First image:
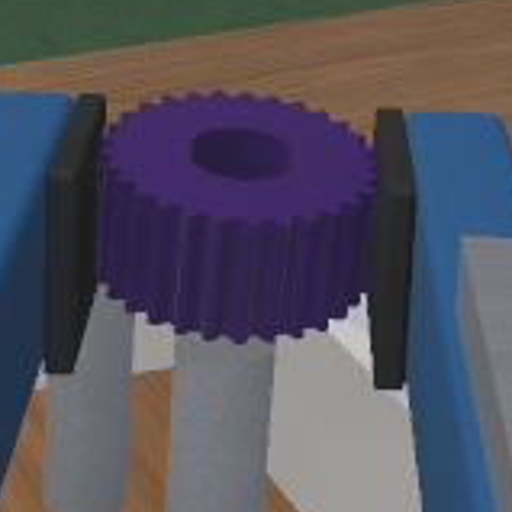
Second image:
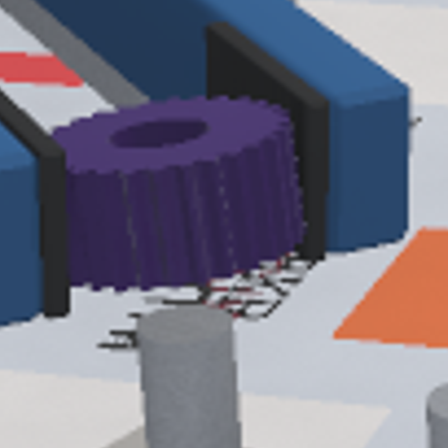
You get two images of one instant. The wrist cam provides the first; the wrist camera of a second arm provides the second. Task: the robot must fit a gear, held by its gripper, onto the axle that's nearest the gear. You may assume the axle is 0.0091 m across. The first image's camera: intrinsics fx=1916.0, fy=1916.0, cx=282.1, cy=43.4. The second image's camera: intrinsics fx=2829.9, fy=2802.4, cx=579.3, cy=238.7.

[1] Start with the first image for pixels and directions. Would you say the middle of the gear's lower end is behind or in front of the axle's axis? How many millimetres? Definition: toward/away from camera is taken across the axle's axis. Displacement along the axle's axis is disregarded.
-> 0.7 mm in front
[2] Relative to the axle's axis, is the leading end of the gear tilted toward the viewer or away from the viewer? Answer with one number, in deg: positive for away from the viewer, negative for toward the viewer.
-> 5.4
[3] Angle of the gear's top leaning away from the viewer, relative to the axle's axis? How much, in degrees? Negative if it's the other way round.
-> -5.4
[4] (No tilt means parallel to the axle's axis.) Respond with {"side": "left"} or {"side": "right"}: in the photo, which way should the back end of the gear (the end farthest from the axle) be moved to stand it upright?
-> {"side": "left"}
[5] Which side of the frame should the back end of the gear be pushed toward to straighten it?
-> Left
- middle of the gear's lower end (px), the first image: [230, 266]
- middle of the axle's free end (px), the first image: [225, 339]
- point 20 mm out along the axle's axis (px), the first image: [240, 132]
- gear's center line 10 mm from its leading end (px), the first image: [240, 166]
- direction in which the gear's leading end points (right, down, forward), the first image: [-0.10, 0.91, 0.41]
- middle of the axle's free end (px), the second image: [184, 323]
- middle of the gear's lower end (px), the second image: [176, 247]
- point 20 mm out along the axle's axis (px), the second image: [169, 126]
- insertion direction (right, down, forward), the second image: [0.02, 0.92, 0.38]
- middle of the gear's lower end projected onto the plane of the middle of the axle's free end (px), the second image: [182, 320]
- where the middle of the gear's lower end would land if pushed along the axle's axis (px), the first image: [224, 343]
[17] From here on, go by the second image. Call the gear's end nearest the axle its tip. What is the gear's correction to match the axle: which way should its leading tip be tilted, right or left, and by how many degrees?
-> Left, 3.7 degrees
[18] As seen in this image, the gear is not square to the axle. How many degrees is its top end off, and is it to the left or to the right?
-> 3.7 degrees, to the left
